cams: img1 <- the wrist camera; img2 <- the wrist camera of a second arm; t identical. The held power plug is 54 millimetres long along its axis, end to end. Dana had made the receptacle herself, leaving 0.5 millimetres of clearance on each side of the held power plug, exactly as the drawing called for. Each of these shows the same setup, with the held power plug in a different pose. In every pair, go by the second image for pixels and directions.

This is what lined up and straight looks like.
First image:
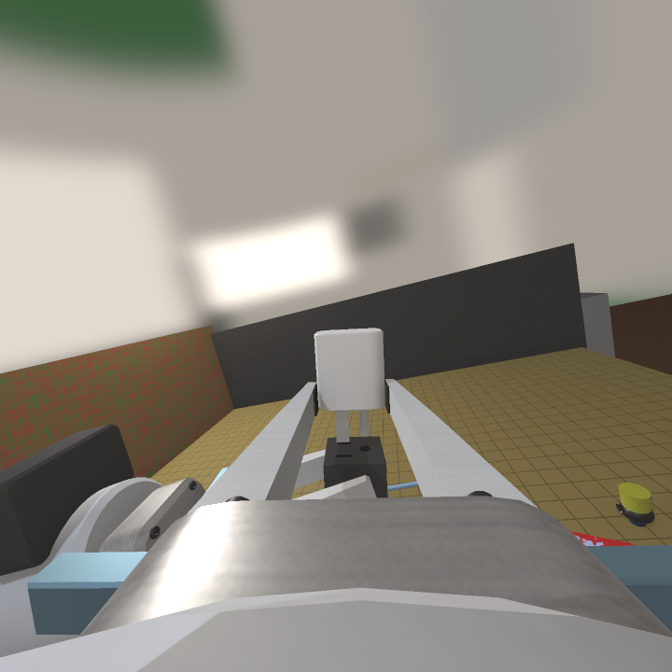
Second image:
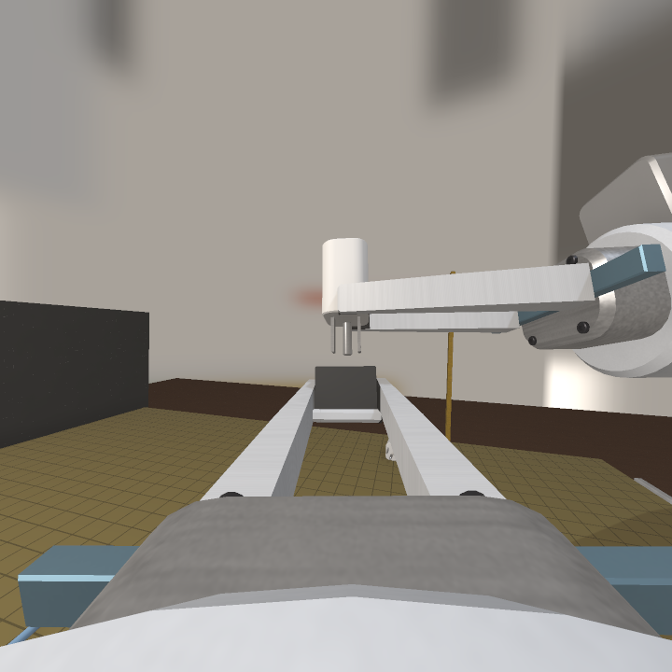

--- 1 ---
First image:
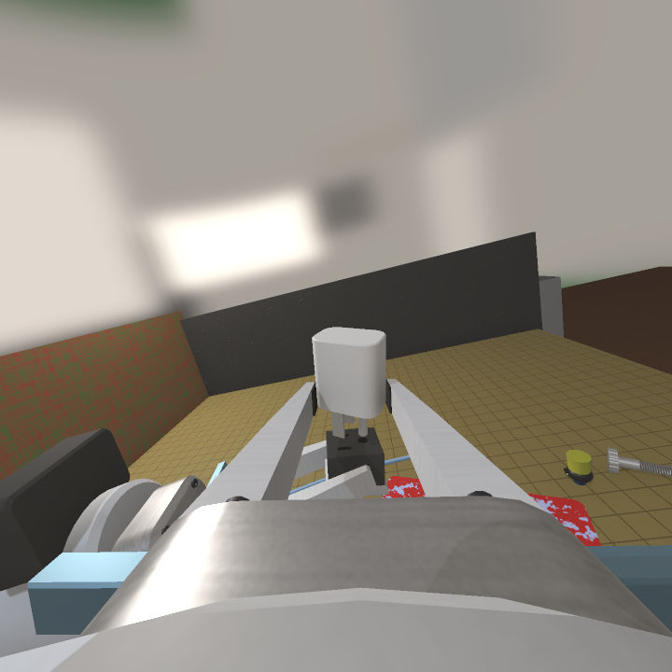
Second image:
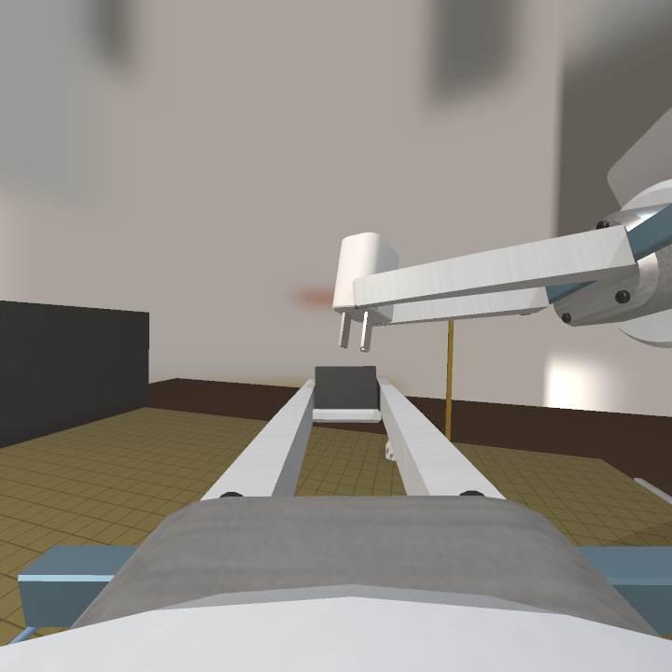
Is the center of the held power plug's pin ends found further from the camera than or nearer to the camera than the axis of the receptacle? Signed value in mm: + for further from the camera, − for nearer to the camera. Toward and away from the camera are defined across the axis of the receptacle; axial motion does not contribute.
-0.5

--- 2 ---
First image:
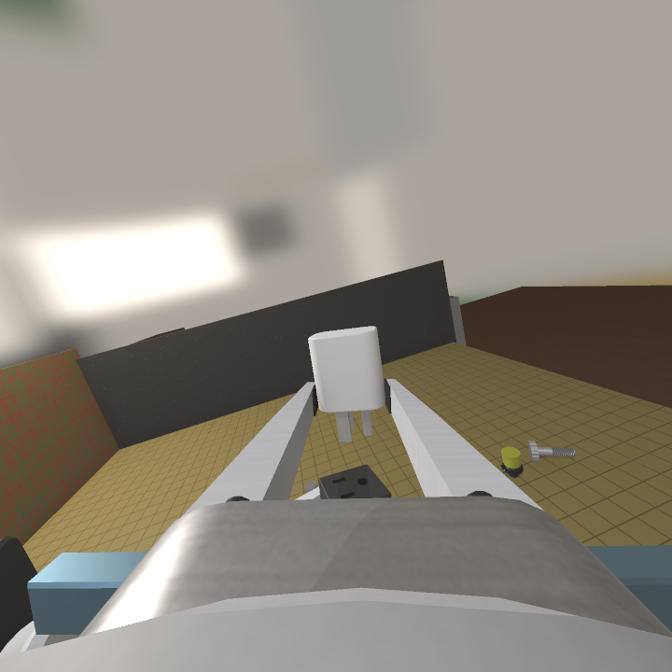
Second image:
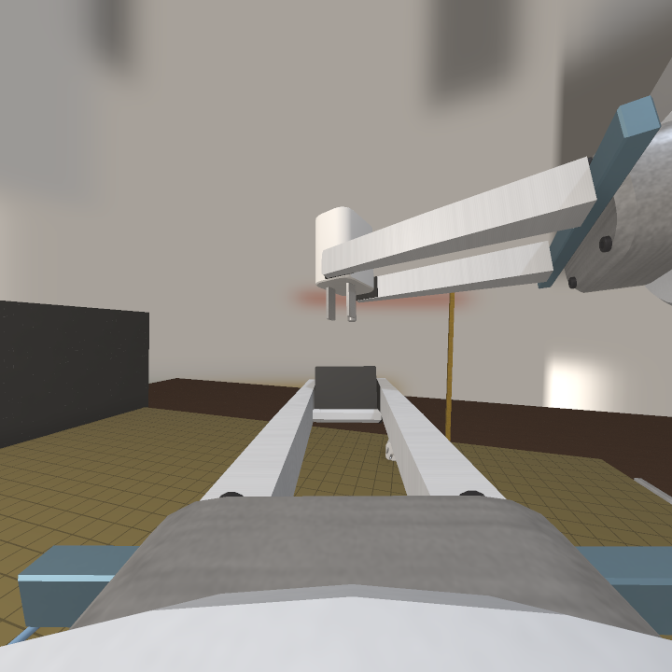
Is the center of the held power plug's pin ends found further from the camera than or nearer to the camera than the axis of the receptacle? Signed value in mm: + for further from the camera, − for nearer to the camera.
5.1

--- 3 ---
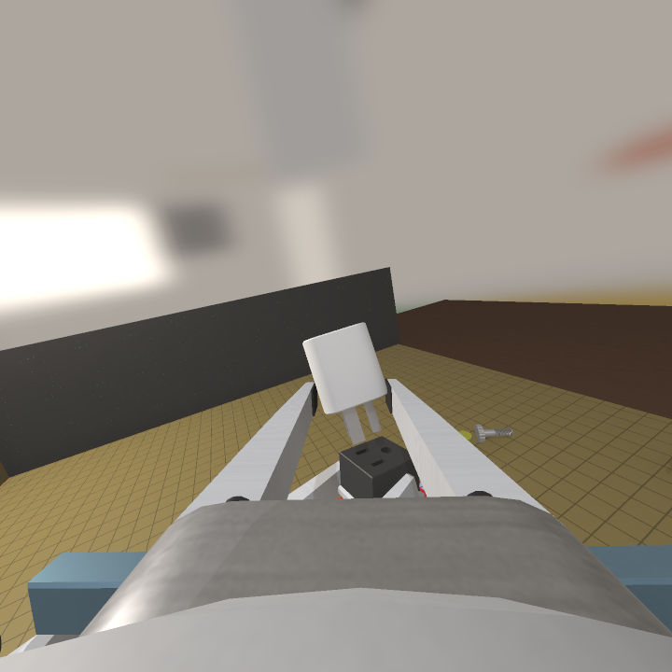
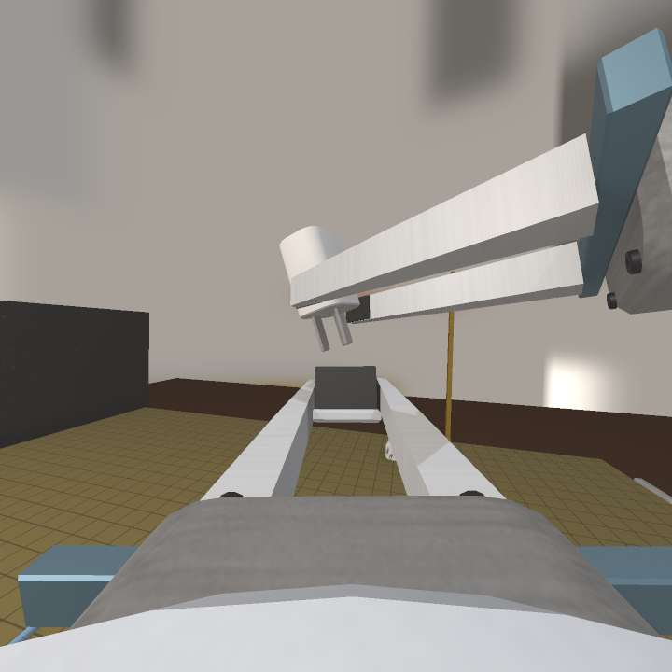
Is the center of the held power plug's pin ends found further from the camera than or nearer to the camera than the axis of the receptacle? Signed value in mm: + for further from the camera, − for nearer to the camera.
-4.9

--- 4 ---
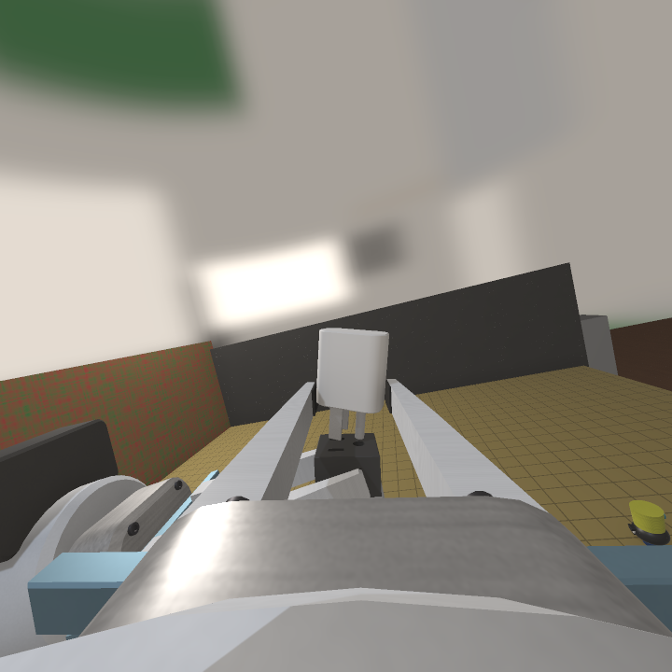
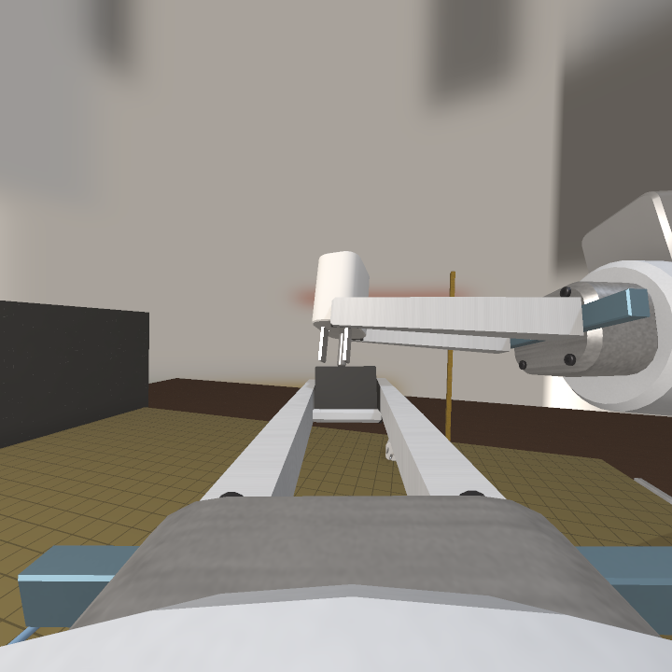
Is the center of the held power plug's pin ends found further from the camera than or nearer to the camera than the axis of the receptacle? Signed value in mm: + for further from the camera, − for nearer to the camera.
1.1
